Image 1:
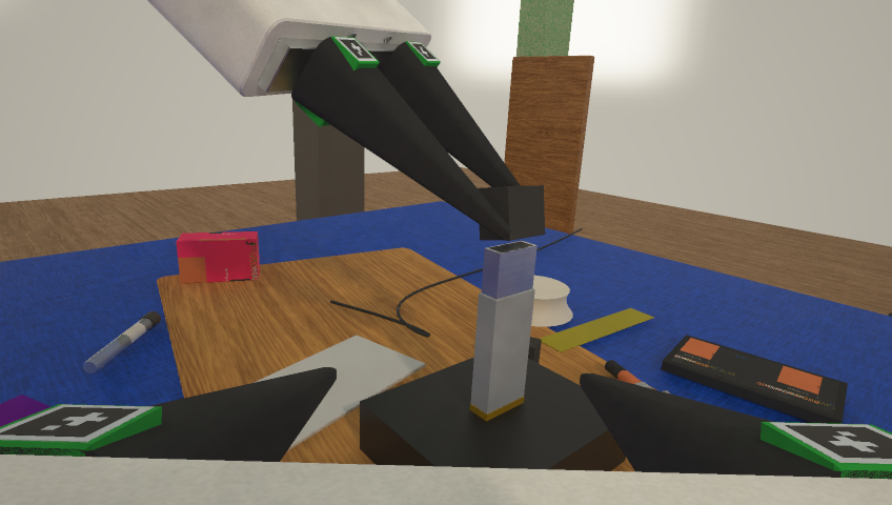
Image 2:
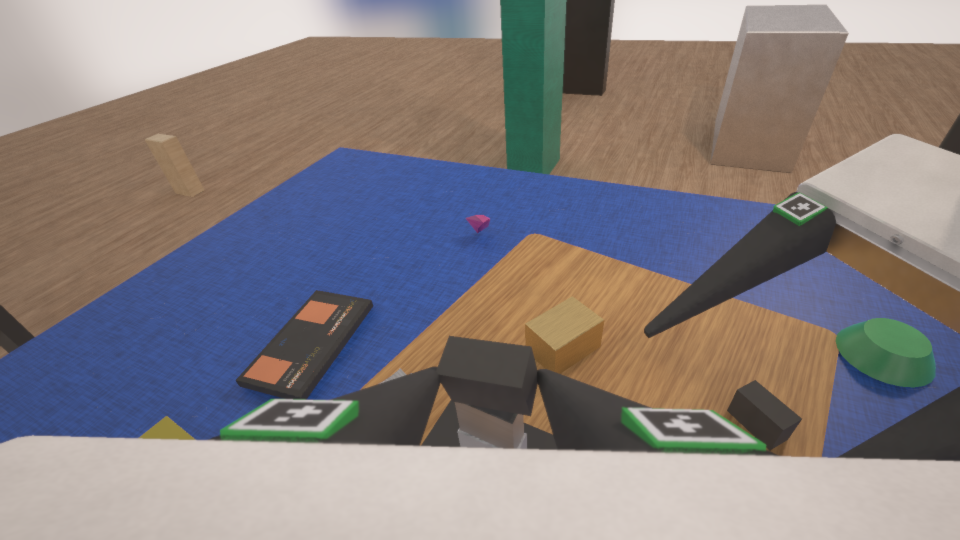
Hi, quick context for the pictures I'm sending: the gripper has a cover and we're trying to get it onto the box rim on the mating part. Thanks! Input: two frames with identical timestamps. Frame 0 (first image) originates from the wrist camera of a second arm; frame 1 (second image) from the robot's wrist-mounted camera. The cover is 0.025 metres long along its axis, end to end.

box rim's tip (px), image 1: (511, 246)
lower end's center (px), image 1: (513, 237)
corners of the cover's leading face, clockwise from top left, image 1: (479, 240), (516, 234), (545, 234), (509, 240)
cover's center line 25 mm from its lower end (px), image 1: (511, 186)
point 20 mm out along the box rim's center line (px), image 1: (514, 208)
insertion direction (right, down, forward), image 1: [-0.05, 0.96, 0.29]
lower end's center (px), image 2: (495, 389)
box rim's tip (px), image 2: (488, 401)
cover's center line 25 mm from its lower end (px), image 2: (483, 360)
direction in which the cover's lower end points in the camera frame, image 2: [0.22, 0.65, 0.73]
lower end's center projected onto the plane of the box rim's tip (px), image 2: (496, 398)
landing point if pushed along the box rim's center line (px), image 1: (512, 248)

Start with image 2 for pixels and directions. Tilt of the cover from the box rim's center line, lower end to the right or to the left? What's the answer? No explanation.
right

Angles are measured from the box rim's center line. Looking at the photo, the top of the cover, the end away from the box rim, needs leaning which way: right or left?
right

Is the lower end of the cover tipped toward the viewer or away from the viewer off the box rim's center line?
away

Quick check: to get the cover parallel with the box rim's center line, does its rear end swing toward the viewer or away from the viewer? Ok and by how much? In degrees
away, 9°

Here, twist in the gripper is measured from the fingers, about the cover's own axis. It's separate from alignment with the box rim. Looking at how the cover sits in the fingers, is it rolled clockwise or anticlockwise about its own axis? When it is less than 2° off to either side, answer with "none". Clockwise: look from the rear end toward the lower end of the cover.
clockwise

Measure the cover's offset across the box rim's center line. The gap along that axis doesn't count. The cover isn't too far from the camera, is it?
Yes, it is.

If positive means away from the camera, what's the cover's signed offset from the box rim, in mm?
+1.2 mm

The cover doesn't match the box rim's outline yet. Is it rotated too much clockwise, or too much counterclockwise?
It's rotated too much counterclockwise.

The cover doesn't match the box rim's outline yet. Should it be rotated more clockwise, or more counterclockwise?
It should be rotated more clockwise.
